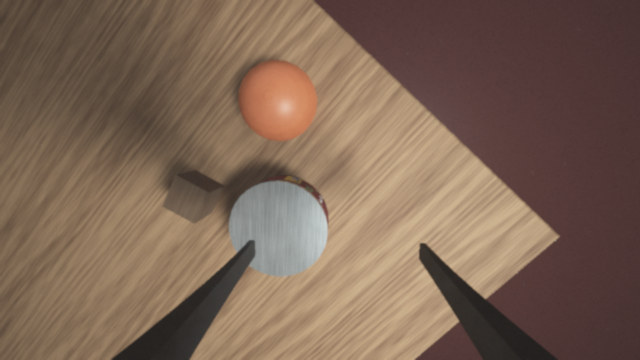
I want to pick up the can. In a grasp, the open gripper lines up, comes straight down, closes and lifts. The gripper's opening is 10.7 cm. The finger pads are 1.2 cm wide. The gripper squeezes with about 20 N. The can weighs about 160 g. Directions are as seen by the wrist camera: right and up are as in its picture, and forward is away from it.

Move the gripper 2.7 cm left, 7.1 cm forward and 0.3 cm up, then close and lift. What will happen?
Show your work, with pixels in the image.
Open fingertips: (245, 224) and (360, 226)
Their height above the table: 1.4 cm
Way in: a finger hits the can at (235, 237).
Answer: A finger hits the can on the way in.

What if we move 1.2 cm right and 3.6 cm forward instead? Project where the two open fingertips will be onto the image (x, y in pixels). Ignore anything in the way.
(280, 235) and (416, 237)

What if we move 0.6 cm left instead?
(245, 247) and (409, 250)
